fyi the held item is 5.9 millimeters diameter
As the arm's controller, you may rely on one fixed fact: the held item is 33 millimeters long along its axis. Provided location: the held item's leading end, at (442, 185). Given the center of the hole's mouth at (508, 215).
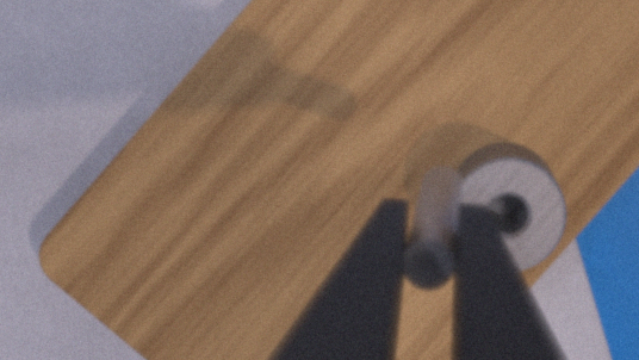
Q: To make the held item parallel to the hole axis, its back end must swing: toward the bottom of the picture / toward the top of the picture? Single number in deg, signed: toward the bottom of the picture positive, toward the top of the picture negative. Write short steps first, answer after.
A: Tip at (442, 185)
30 mm back along its center line: (430, 256)
If it were straight, that would be at (440, 242)
The difference has a component of 13.4 px toward the bottom of the picture
At about 8.63 px/mm, that's 13.4 / 8.63 = 1.6 mm
Its back end leans asin(1.6 / 30) = 3° that way, so its tip points toward the top of the picture
Answer: -3
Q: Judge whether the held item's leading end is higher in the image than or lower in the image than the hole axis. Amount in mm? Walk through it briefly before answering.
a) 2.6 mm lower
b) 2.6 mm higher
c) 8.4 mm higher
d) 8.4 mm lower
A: Tip at (442, 185), hole at (508, 215)
Gap along the axis ≈ 15.8 mm
Pushed straight in, it lands at (443, 163)
Its miss has a component of 52.0 px toward the top of the picture
Scale that way ≈ 6.2 px/mm
Offset = 52.0 / 6.2 = 8.4 mm
Answer: c
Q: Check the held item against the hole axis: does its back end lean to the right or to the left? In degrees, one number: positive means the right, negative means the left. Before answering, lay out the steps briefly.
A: Tip at (442, 185)
30 mm back along its center line: (430, 256)
If it were straight, that would be at (440, 242)
The difference has a component of 10.3 px to the left
At about 8.75 px/mm, that's 10.3 / 8.75 = 1.2 mm
Its back end leans asin(1.2 / 30) = 2° that way, so its tip points to the right
Answer: -2
